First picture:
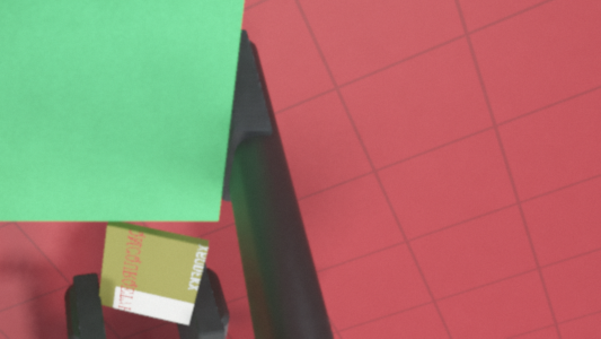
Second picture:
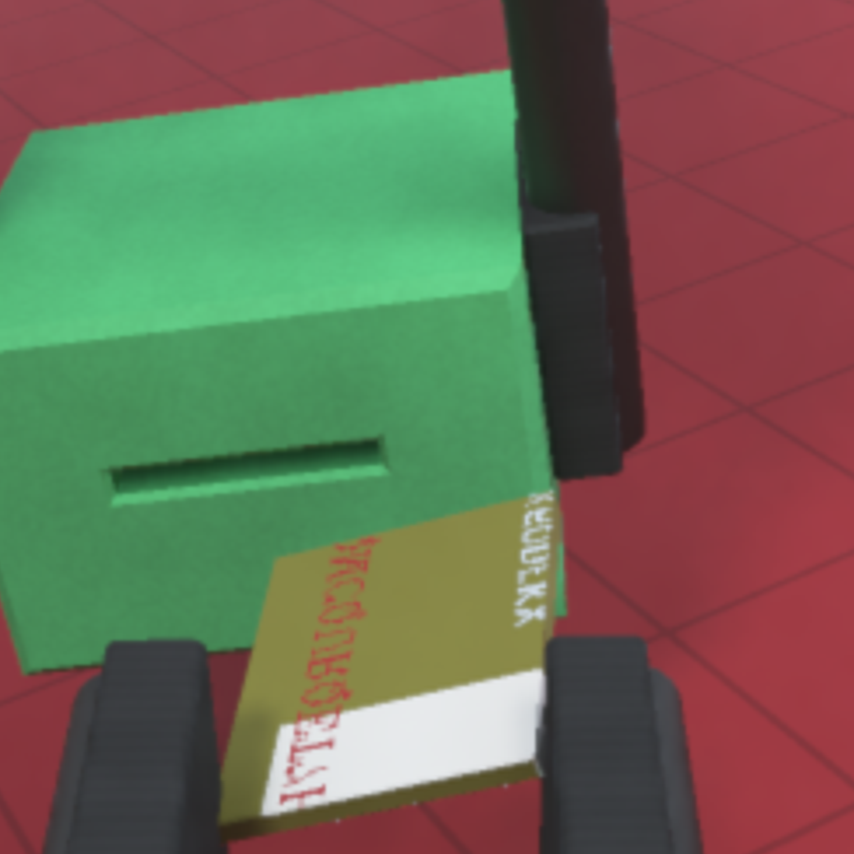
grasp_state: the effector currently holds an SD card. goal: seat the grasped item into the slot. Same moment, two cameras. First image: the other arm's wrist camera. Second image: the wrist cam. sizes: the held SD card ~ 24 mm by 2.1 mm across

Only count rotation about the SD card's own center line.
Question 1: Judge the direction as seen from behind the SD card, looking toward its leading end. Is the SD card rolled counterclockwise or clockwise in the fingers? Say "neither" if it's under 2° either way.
Counterclockwise

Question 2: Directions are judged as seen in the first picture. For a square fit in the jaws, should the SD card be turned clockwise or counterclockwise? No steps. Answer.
Counterclockwise

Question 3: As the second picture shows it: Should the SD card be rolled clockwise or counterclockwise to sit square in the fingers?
Clockwise
